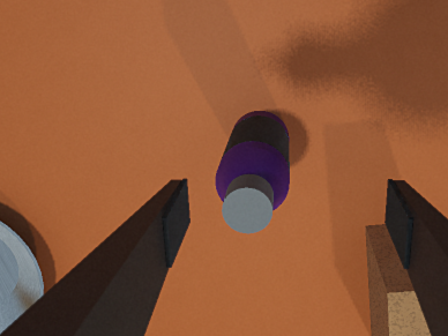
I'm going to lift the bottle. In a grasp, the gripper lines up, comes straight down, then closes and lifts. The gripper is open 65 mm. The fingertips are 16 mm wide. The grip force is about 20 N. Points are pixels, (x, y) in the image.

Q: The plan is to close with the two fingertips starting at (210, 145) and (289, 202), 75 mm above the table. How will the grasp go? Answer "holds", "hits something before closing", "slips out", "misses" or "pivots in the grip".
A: holds
